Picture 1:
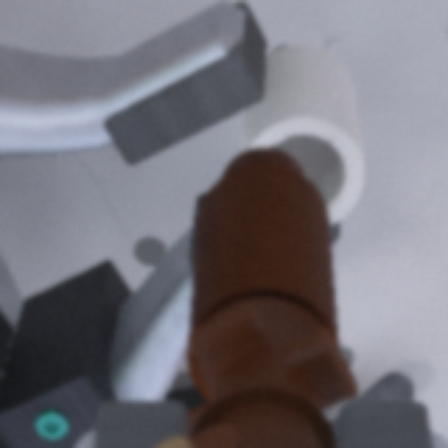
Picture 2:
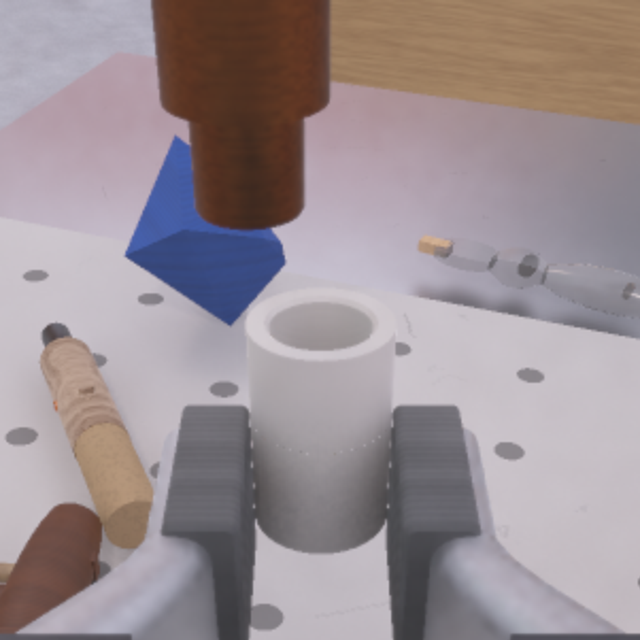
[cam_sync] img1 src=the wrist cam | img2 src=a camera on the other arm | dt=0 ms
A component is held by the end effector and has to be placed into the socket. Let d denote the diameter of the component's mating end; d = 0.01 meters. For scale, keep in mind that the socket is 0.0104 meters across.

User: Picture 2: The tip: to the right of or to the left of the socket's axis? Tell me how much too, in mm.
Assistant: 6 mm left
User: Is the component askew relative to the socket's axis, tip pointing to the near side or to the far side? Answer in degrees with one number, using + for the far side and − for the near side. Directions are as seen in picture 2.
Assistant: 0
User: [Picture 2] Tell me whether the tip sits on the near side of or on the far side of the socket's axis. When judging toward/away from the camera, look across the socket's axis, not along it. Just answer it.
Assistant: near side
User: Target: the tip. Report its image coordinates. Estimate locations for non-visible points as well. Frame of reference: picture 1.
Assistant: x=263, y=186
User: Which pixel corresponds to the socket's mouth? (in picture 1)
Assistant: x=302, y=176
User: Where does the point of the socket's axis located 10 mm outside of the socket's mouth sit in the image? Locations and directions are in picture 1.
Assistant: x=304, y=214
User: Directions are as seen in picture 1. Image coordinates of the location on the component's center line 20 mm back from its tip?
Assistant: x=263, y=272
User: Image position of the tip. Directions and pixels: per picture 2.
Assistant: x=250, y=208
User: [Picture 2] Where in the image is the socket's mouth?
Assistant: x=321, y=322
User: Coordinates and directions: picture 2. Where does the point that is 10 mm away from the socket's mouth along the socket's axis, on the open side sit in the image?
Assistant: x=321, y=226
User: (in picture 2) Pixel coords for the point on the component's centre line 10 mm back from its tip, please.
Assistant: x=245, y=95
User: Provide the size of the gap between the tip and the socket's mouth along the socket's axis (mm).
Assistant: 13
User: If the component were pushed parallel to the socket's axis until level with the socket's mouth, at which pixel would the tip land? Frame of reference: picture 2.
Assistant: x=255, y=332
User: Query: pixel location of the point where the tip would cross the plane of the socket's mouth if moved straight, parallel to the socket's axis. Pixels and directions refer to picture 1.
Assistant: x=263, y=140
